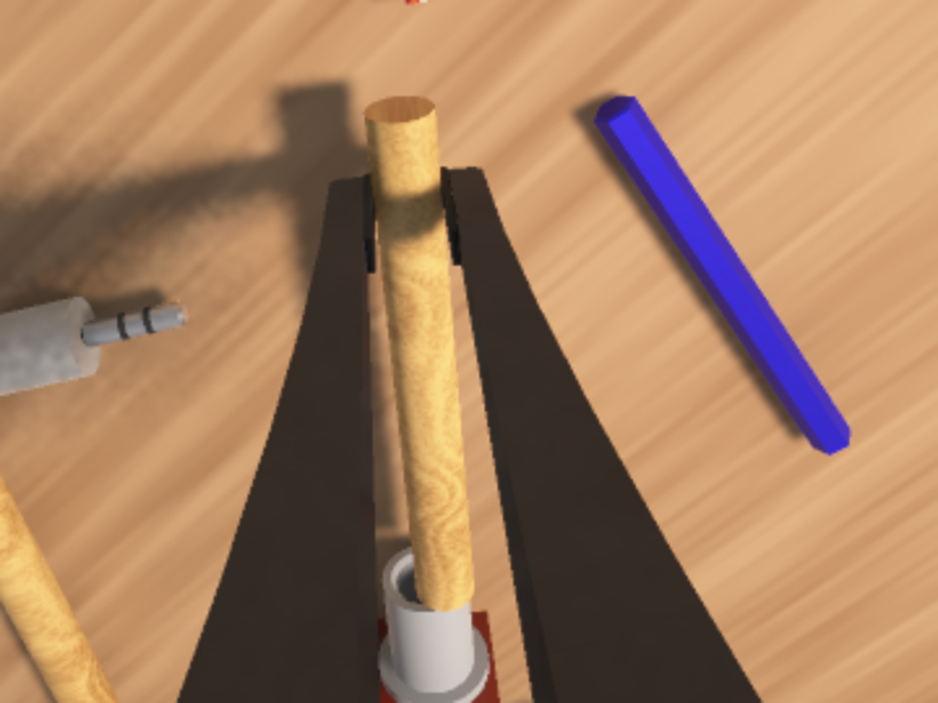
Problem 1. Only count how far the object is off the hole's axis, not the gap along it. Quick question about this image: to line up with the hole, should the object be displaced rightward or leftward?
It should be displaced leftward.
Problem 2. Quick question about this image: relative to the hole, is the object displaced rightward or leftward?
It's displaced rightward.
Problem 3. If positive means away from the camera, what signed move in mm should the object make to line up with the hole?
+4.6 mm
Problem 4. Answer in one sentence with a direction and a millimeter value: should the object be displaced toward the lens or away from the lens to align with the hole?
It should be displaced 4.6 mm away from the lens.
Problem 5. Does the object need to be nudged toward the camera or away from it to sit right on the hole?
Away from it
